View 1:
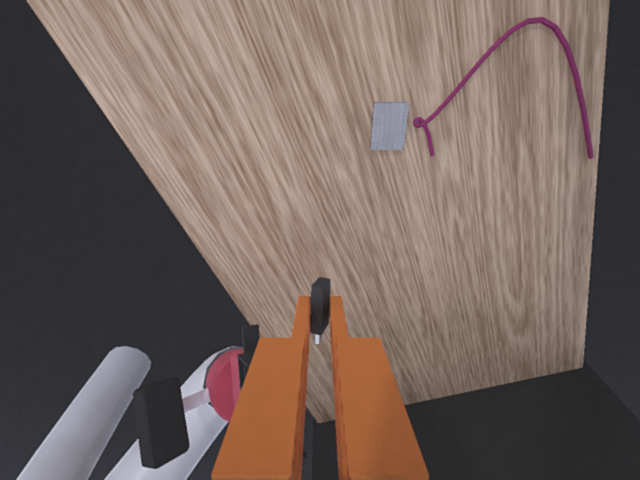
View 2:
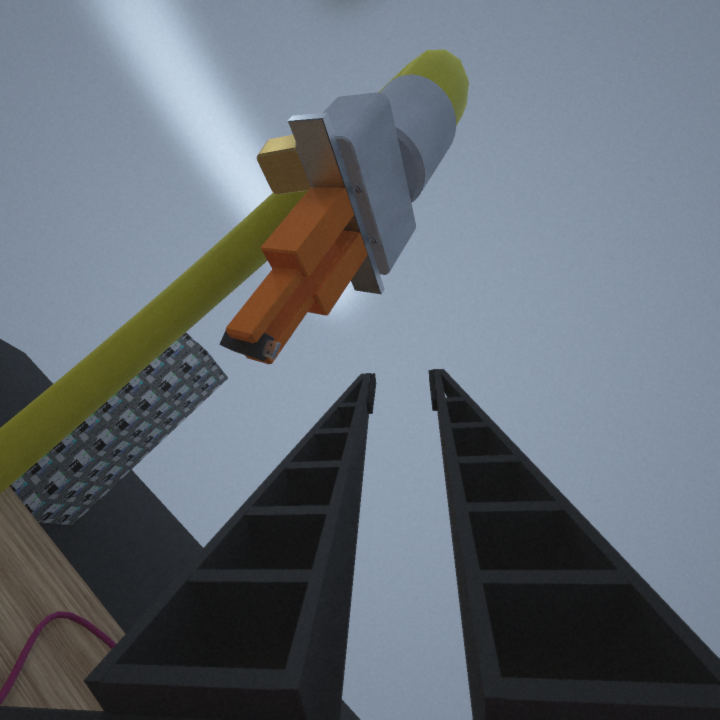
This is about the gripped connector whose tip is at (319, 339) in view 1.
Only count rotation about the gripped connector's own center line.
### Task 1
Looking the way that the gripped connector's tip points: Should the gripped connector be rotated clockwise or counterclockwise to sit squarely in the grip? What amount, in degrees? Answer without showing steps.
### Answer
counterclockwise, 20.3°
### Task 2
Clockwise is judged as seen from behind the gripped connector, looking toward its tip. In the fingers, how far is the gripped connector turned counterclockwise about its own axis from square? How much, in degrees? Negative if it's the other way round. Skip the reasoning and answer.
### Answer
-20.3
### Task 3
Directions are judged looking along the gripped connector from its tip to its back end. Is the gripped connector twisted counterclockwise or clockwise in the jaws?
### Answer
counterclockwise
